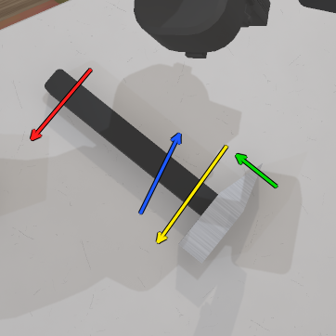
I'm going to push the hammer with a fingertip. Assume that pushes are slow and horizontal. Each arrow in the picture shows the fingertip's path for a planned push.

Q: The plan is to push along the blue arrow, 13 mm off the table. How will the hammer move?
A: It slides, and turns clockwise by about 35° (seen from above).
